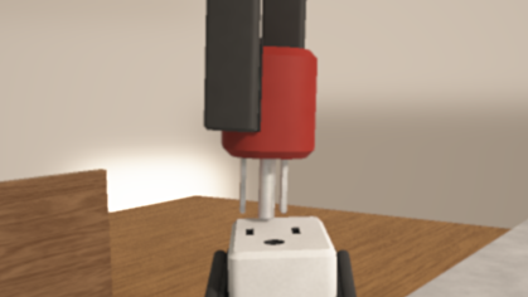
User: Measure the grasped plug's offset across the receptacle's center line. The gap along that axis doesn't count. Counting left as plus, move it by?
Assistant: -2.6 mm
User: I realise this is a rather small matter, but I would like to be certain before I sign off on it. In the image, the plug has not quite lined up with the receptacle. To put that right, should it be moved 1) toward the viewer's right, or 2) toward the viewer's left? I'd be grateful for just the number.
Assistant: 1
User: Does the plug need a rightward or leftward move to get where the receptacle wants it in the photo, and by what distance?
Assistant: Rightward, 2.6 mm
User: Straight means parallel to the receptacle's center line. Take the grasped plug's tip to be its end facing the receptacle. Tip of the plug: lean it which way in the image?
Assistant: Right
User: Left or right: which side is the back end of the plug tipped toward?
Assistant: Right
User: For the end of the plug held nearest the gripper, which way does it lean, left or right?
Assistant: right
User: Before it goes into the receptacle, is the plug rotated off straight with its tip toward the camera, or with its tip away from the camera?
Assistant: It's rotated with its tip toward the camera.
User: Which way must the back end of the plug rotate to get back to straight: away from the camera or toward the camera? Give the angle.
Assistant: Toward the camera, 2°
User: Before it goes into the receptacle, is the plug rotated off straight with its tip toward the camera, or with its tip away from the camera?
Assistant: It's rotated with its tip toward the camera.
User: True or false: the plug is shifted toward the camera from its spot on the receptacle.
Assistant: False
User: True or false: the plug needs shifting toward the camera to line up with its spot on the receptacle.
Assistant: True
